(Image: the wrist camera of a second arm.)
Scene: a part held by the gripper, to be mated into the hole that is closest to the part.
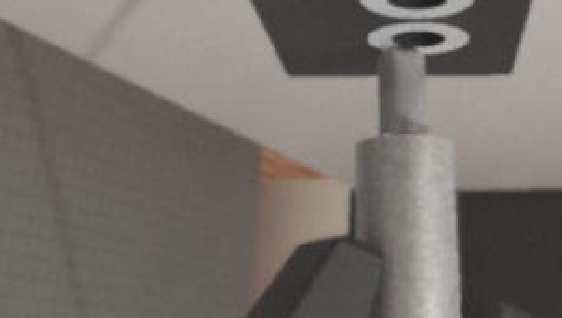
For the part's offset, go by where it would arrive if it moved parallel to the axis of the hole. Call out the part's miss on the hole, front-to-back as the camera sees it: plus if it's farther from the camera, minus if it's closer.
+4 mm
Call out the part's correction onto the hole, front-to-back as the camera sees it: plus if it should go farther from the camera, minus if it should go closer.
-4 mm
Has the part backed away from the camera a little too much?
Yes
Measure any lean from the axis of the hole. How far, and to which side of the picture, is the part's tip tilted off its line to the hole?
1.6° to the left
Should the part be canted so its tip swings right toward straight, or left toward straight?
Right
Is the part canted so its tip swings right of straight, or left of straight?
Left
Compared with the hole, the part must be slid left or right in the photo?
Right
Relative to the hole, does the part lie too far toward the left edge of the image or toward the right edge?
It lies too far toward the left edge.
